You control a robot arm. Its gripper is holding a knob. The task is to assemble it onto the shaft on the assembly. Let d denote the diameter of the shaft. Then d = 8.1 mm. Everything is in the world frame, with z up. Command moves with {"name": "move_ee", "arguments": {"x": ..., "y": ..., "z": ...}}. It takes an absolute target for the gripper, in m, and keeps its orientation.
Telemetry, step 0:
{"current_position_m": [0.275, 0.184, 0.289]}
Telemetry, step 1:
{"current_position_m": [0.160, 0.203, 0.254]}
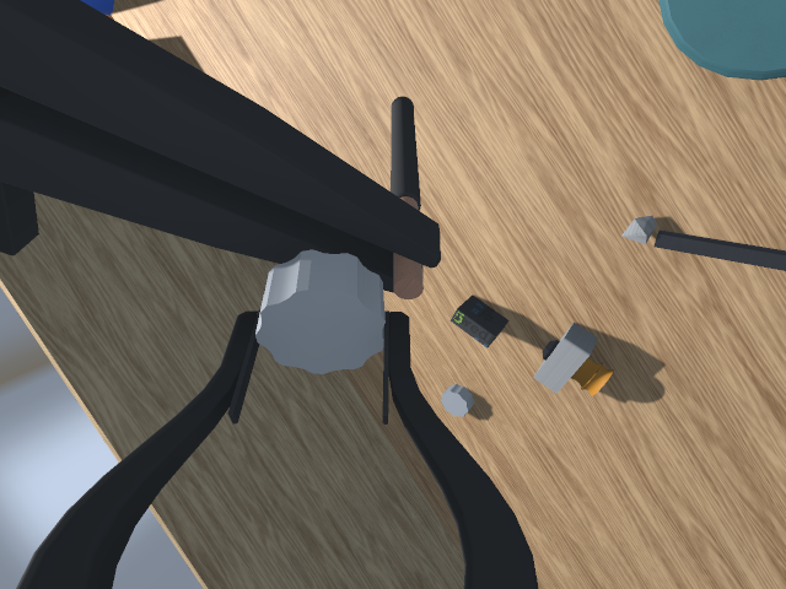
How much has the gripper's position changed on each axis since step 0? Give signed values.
[-0.115, 0.019, -0.035]
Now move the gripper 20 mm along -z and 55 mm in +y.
{"name": "move_ee", "arguments": {"x": 0.160, "y": 0.258, "z": 0.234}}
